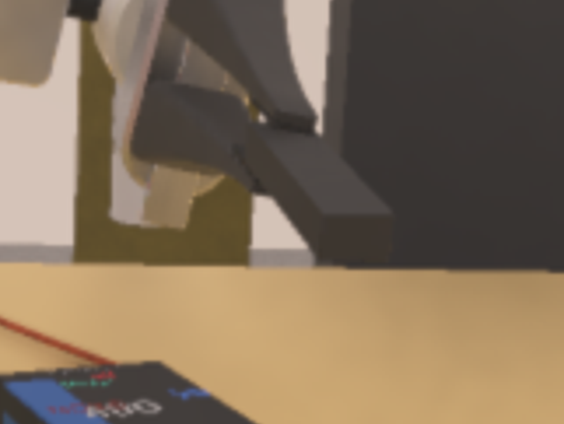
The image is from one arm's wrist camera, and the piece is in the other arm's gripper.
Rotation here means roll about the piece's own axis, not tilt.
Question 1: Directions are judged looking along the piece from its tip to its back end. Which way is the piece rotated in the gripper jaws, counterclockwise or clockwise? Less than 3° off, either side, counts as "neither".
counterclockwise
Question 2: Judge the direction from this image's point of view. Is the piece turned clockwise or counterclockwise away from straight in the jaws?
counterclockwise
